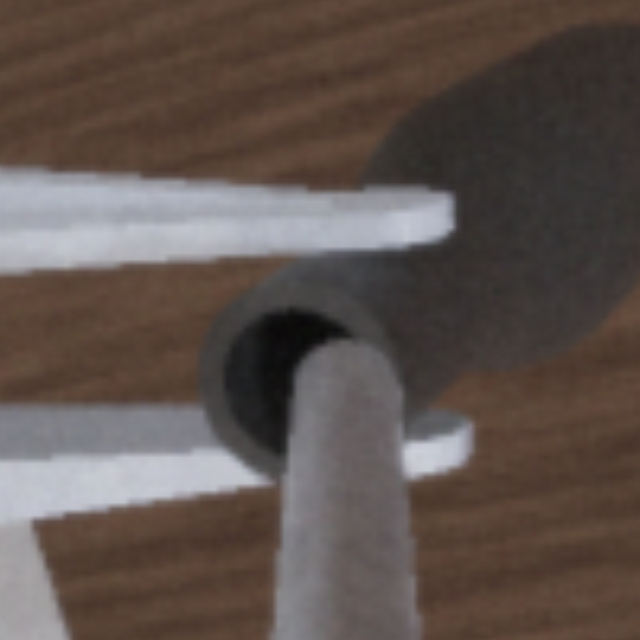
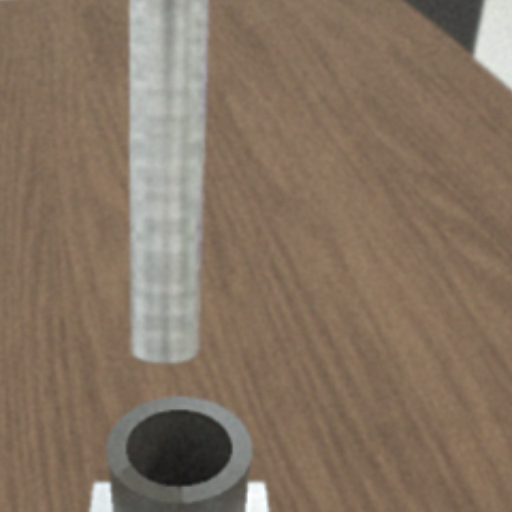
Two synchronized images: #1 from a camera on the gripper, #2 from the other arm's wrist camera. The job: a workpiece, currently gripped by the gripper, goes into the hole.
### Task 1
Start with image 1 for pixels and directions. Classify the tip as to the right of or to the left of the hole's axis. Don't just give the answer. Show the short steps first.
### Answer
Tip at (345, 391), hole at (298, 385)
Gap along the axis ≈ 7.8 mm
Pushed straight in, it lands at (378, 362)
Its miss has a component of 80.7 px to the right
Scale that way ≈ 14.2 px/mm
Offset = 80.7 / 14.2 = 5.7 mm
Answer: right

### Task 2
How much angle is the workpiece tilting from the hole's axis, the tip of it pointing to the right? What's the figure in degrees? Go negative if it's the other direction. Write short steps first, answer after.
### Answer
Tip at (345, 391)
30 mm back along its center line: (346, 532)
If it were straight, that would be at (186, 531)
The difference has a component of 153.5 px to the right
At about 18.07 px/mm, that's 153.5 / 18.07 = 8.5 mm
Its tail end leans asin(8.5 / 30) = 16° that way, so its tip points to the left
Answer: -16

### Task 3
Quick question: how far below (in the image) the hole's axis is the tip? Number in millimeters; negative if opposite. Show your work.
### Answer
Tip at (345, 391), hole at (298, 385)
Gap along the axis ≈ 7.8 mm
Pushed straight in, it lands at (378, 362)
Its miss has a component of 28.3 px toward the top of the picture
Scale that way ≈ 14.24 px/mm
Offset = 28.3 / 14.24 = 2.0 mm
Answer: -2.0

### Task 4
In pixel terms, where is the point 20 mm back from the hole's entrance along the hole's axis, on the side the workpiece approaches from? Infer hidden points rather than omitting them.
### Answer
(199, 466)

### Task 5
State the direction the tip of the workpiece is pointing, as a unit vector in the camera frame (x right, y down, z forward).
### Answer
[0.00, -0.40, 0.92]

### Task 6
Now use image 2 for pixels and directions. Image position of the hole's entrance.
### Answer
(179, 446)

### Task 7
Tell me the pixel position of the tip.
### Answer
(164, 349)

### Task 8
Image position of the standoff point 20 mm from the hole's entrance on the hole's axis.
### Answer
(179, 281)

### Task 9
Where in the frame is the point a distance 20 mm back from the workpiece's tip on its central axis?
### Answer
(167, 147)

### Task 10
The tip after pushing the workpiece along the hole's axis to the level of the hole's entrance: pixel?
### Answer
(165, 406)
